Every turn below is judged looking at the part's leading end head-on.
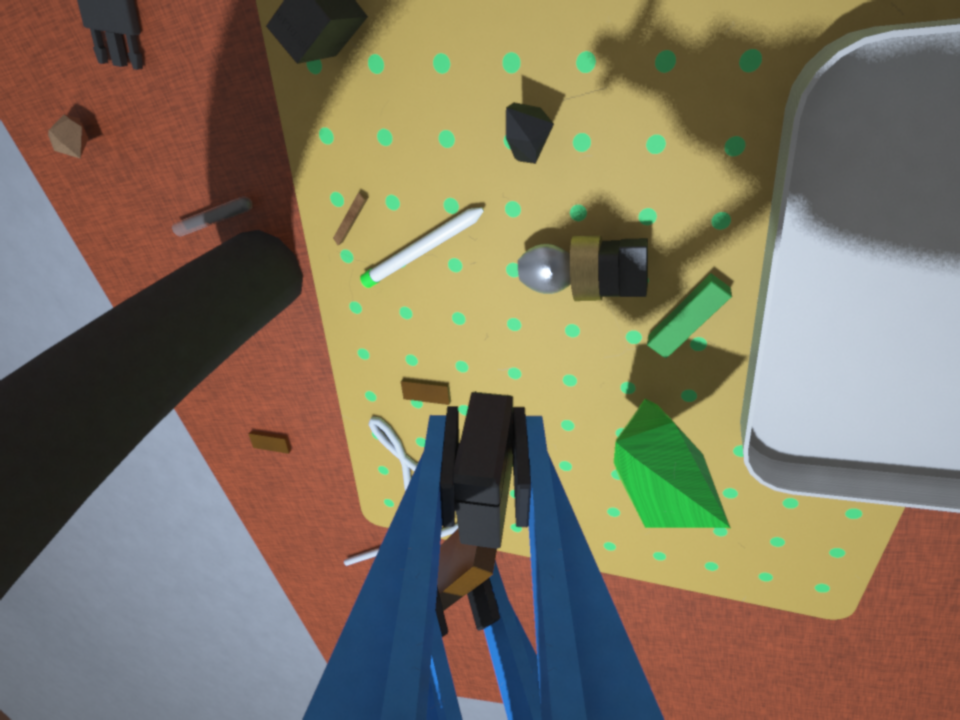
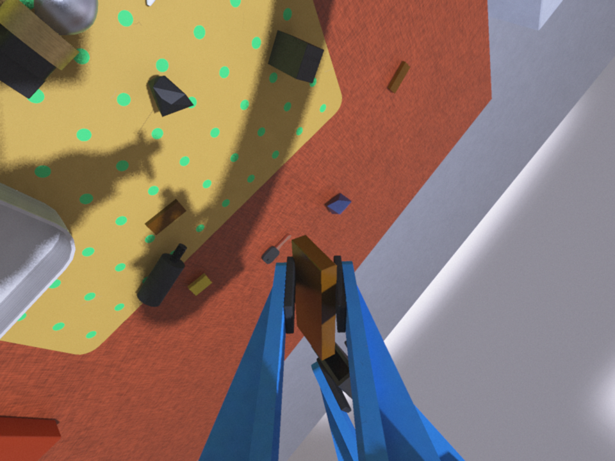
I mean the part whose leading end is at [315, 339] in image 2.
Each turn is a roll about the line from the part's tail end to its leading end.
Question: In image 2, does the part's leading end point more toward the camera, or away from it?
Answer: away

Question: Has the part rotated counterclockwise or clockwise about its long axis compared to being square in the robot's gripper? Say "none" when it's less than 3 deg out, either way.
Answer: clockwise

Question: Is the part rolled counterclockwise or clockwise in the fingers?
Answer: clockwise

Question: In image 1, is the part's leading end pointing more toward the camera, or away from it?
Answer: toward
